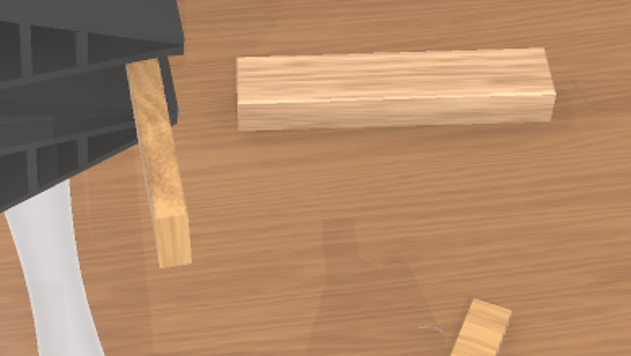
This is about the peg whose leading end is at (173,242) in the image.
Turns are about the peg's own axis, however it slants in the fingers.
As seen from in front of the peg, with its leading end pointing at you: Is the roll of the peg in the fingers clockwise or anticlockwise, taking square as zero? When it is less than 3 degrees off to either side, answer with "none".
Anticlockwise
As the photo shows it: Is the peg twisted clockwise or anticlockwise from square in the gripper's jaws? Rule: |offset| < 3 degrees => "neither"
Anticlockwise
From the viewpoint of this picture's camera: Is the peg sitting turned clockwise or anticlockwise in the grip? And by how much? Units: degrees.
Anticlockwise, 6 degrees
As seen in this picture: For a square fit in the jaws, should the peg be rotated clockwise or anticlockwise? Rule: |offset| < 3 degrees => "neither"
Clockwise
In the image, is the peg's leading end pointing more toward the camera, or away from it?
Toward
